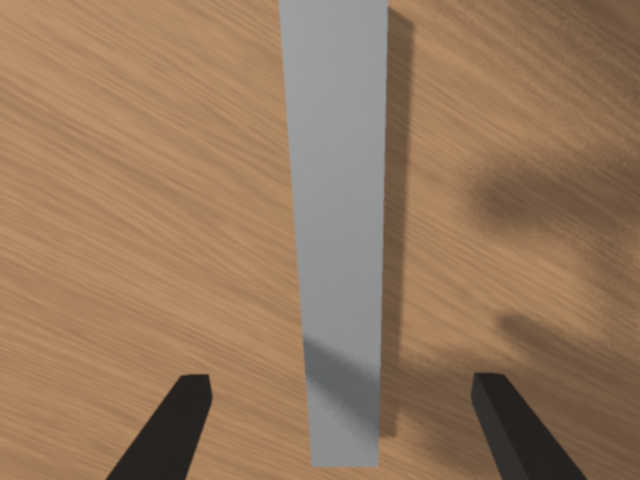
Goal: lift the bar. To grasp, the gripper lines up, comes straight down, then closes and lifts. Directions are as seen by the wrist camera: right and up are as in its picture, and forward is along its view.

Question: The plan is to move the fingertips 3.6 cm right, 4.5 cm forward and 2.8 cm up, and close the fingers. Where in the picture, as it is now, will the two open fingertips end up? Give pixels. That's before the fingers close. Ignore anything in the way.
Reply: [327, 276] and [518, 273]

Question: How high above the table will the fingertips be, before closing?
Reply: 1.2 cm

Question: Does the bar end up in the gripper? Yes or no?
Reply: No

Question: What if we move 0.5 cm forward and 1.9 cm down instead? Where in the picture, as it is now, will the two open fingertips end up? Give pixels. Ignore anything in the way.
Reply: [215, 441] and [465, 442]

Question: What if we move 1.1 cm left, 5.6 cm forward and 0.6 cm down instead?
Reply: [221, 351] and [398, 350]

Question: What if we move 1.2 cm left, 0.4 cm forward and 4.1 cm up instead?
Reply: [176, 249] and [428, 244]

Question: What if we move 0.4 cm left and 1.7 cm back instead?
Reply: [177, 408] and [481, 408]
